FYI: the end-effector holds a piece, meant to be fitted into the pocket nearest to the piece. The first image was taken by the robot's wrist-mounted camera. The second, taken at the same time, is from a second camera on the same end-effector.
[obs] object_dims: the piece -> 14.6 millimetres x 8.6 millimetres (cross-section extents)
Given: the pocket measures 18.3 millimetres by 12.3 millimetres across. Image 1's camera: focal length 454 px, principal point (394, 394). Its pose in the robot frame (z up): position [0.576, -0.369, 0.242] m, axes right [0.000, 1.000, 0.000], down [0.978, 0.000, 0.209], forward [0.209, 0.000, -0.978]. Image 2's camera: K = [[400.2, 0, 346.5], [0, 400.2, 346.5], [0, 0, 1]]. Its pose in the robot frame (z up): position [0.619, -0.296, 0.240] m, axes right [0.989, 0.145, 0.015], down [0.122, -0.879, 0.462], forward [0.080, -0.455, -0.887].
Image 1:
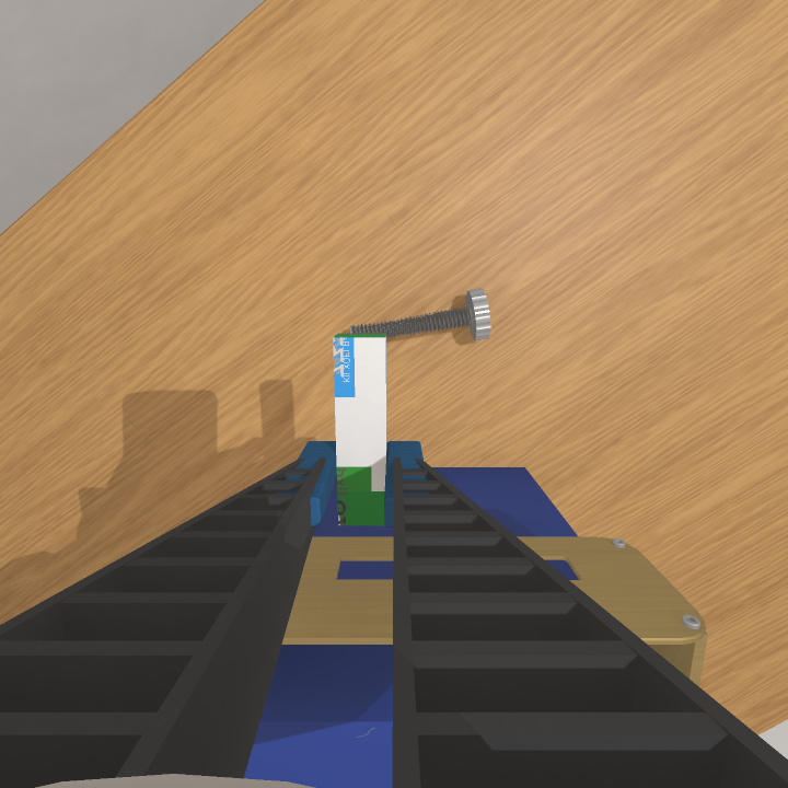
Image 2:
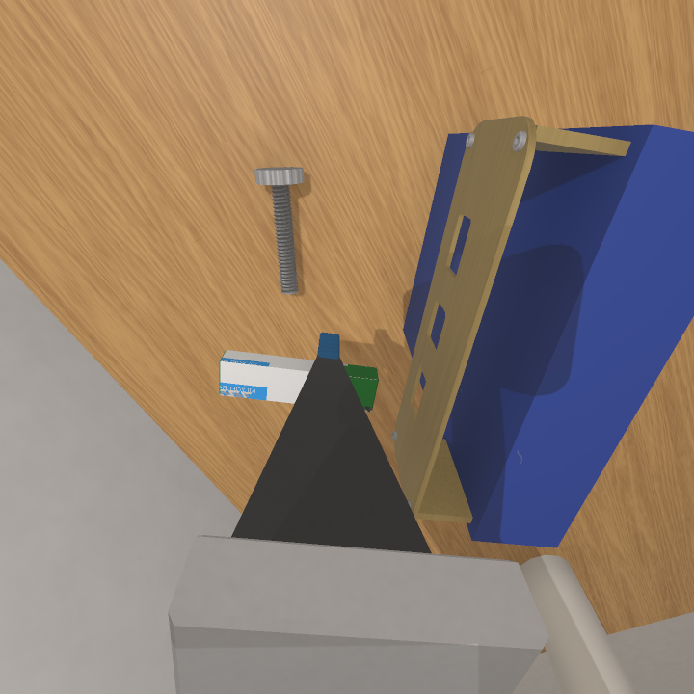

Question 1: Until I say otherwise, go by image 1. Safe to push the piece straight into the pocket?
Yes. It's lined up and straight, so push it straight in.
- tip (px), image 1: (363, 519)
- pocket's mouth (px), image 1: (367, 567)
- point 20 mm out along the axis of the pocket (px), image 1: (366, 509)
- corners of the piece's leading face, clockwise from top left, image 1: (342, 514), (385, 514), (385, 525), (340, 525)
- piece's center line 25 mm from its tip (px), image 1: (362, 442)
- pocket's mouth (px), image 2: (417, 392)
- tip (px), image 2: (374, 389)
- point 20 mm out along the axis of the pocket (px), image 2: (365, 386)
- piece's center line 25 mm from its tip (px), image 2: (309, 382)
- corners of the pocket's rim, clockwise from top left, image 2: (419, 364), (426, 381), (414, 422), (409, 402)
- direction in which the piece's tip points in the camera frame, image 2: [0.99, 0.12, 0.08]
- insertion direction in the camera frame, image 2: [0.99, 0.12, 0.08]
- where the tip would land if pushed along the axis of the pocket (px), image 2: (416, 394)
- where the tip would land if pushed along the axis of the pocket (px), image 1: (364, 567)
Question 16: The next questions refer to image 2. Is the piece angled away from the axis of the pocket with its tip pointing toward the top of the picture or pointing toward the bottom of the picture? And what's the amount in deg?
0°
